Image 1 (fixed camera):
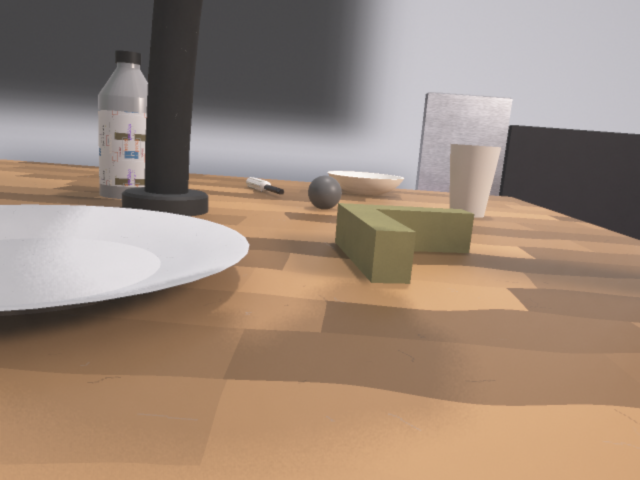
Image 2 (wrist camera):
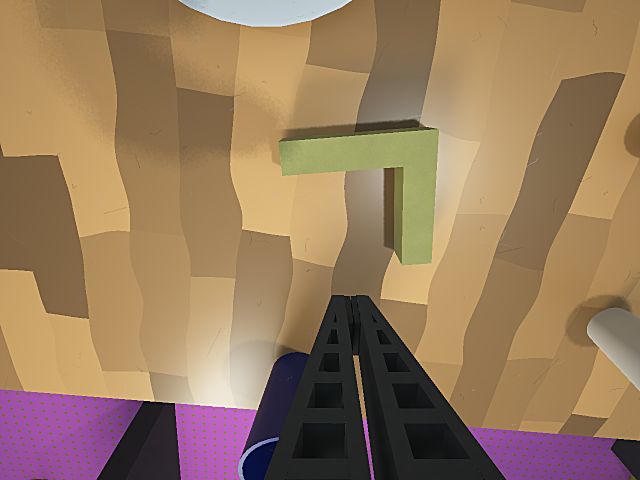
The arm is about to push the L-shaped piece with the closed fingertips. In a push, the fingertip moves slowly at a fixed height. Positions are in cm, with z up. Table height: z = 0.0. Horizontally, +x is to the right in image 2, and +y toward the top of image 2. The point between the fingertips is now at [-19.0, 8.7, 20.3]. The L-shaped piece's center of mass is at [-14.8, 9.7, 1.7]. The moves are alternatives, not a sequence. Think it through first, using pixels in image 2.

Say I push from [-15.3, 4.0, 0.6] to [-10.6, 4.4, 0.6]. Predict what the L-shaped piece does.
Center of mass: [380, 176]
Path: [370, 233] to [418, 230]
Looking along the push, its line passes 5.6 cm right of the center of mass.
Pushing on the right turns it counterclockwise.
Answer: It slides, and turns counterclockwise by about 20° (seen from above).

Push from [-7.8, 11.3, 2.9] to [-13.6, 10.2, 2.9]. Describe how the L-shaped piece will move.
Center of mass: [380, 176]
Path: [470, 160] to [398, 174]
Looking along the push, its line passes 0.2 cm right of the center of mass.
That leaves almost no lever to turn it.
Answer: It slides along with almost no turn.

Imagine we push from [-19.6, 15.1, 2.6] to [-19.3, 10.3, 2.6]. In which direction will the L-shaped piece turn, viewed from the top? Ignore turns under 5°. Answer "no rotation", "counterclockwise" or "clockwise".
Center of mass: [380, 176]
Path: [325, 111] to [329, 172]
Looking along the push, its line passes 4.4 cm right of the center of mass.
Pushing on the right turns it counterclockwise.
Answer: counterclockwise

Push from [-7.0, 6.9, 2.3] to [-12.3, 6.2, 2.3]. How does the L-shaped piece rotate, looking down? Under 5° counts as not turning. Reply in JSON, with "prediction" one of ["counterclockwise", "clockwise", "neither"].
Center of mass: [380, 176]
Path: [468, 209] to [407, 217]
Looking along the push, its line passes 3.8 cm left of the center of mass.
Pushing on the left turns it clockwise.
Answer: {"prediction": "clockwise"}
